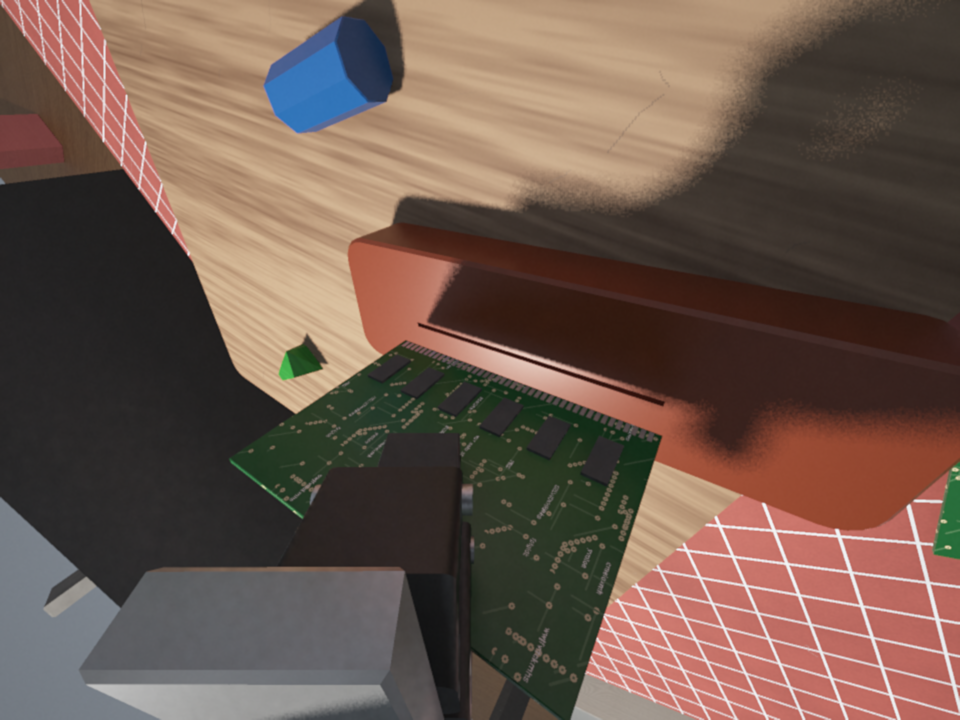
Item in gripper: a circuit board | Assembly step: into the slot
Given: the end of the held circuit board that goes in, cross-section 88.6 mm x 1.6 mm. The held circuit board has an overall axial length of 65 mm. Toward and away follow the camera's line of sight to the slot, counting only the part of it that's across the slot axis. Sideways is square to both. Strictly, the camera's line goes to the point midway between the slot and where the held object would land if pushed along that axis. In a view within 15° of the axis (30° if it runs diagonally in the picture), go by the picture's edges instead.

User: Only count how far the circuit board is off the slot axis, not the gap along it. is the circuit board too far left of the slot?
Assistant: no
